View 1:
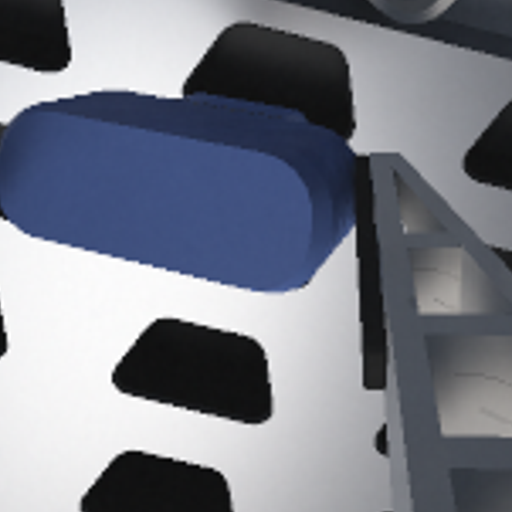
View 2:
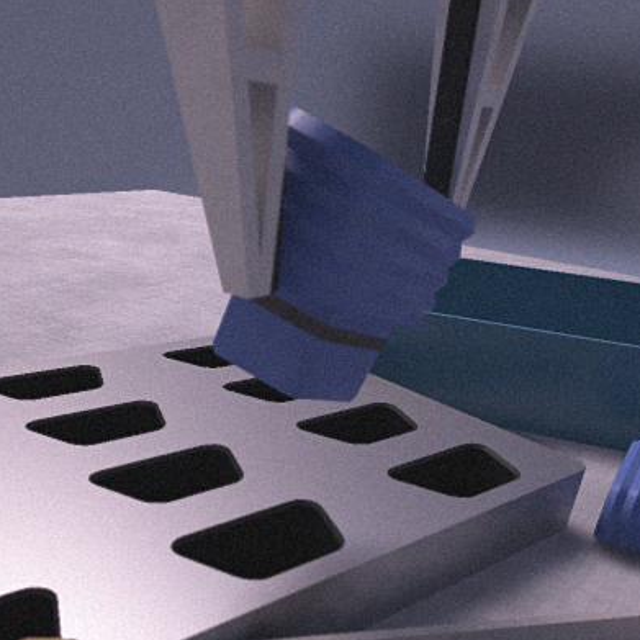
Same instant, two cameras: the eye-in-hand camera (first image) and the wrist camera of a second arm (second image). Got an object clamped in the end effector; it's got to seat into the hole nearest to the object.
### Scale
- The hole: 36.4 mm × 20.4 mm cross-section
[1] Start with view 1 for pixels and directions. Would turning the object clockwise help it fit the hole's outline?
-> Yes.
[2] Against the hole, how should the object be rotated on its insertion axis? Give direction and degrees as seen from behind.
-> Clockwise 9°
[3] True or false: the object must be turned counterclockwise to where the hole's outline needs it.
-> False
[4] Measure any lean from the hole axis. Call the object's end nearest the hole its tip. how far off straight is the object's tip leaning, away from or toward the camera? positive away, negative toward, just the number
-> +13°
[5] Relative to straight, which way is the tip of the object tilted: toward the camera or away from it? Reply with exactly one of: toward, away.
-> away
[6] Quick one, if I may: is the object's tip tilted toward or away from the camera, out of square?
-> Away
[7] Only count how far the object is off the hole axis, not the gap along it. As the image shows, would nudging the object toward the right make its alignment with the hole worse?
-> No
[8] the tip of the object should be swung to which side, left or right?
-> left
